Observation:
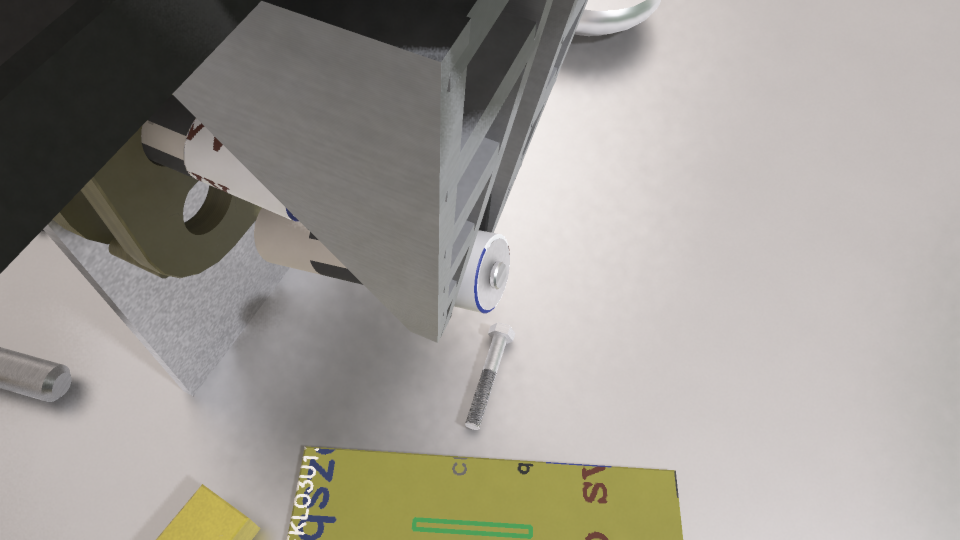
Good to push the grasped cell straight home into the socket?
No. Tilt the grasped cell's back end 9 deg toward the bottom of the picture and 14 deg further from the camera, pivoting on its leading end. Move the grasped cell 0.7 mm nearer to the camera. Then slide it straight in.
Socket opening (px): x=209, y=201
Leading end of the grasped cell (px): x=277, y=229
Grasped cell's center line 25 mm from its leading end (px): x=377, y=249
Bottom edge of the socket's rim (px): x=194, y=234
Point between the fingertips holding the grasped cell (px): x=454, y=279
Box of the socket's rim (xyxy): [183, 168, 232, 235]
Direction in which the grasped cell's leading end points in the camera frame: [-0.89, -0.18, 0.42]
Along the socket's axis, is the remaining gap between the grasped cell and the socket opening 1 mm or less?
No
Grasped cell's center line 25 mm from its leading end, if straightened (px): x=383, y=274
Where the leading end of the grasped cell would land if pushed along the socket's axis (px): x=211, y=200
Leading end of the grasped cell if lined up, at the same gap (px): x=275, y=230
